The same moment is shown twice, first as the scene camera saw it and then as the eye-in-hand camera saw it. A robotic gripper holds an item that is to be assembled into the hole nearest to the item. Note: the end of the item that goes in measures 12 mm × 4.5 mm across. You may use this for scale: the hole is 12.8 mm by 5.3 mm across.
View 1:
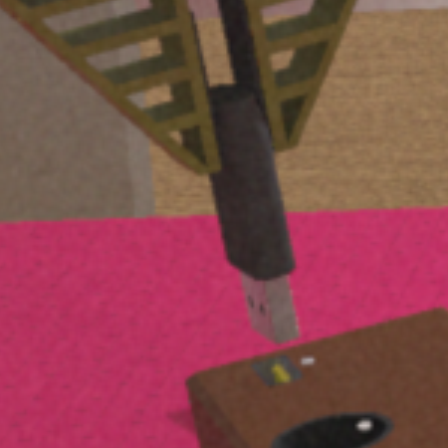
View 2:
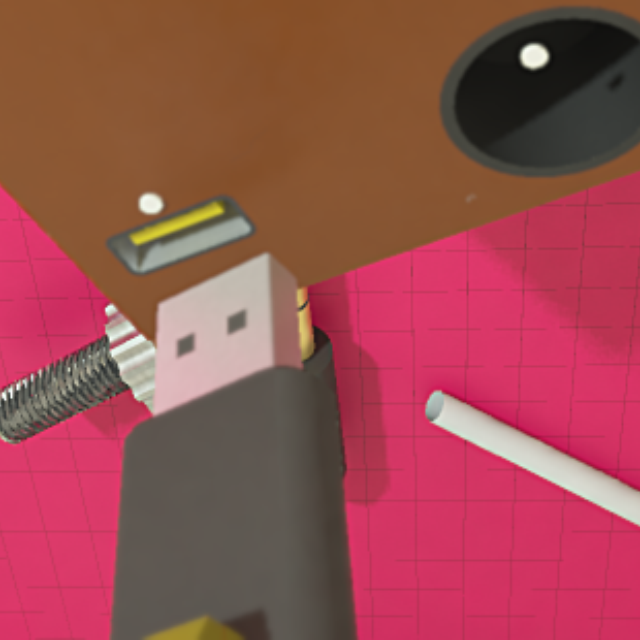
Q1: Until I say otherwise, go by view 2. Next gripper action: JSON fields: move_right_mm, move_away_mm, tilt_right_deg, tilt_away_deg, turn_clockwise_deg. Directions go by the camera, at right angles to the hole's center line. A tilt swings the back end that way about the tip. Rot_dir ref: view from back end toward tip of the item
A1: {"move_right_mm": -4.3, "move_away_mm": 2.7, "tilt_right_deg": 0, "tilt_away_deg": 0, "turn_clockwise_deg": 7}
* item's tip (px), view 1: (275, 333)
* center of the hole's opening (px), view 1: (277, 371)
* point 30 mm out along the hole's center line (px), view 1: (242, 203)
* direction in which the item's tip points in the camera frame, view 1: [0.19, 0.94, 0.29]
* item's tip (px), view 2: (226, 290)
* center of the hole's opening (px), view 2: (180, 236)
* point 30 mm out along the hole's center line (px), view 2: (169, 560)
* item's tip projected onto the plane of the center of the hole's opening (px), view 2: (226, 217)
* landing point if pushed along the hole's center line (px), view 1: (285, 379)
